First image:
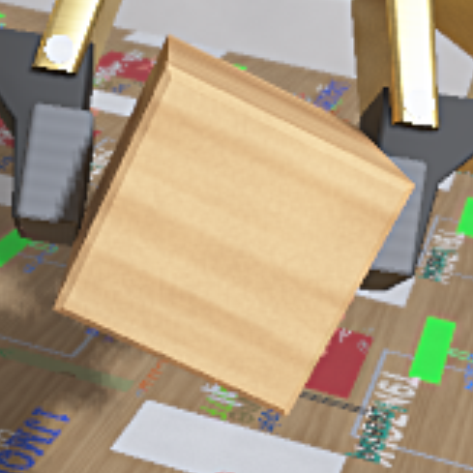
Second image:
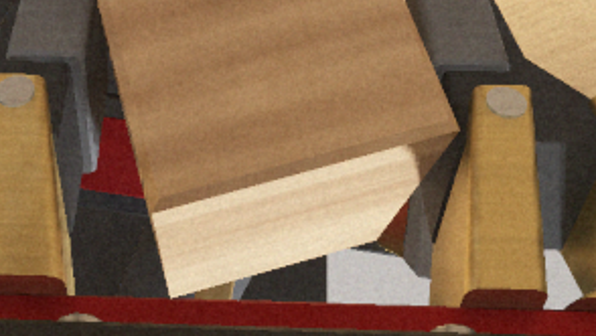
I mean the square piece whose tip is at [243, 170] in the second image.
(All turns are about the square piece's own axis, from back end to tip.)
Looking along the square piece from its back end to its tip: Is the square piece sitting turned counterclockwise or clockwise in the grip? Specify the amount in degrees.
counterclockwise, 17°
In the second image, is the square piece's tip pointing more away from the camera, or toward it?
away
